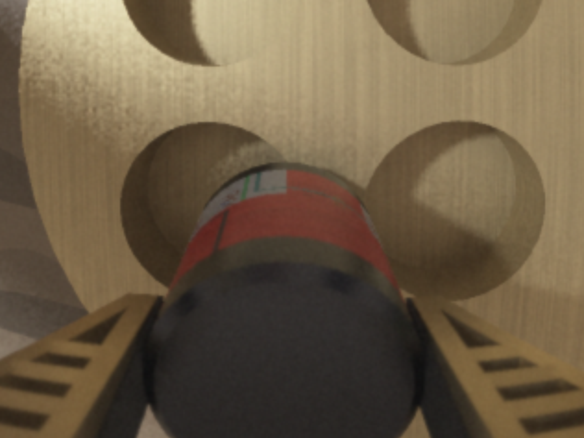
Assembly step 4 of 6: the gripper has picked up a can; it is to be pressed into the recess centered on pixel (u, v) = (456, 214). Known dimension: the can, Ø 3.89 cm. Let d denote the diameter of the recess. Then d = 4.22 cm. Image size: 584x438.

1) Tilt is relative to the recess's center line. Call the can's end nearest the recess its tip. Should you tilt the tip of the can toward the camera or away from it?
away
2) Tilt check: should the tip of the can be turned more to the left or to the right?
right
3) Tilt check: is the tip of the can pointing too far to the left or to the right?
left
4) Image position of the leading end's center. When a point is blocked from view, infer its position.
(284, 244)
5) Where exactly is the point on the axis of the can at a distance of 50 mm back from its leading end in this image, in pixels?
(284, 364)
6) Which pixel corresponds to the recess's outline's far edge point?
(476, 296)
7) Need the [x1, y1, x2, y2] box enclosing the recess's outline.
[362, 121, 545, 301]
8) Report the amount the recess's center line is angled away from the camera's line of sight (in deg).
19°
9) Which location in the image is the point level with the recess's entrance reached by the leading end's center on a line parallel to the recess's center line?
(285, 242)
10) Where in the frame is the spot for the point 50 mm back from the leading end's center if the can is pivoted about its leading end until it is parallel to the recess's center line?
(264, 343)
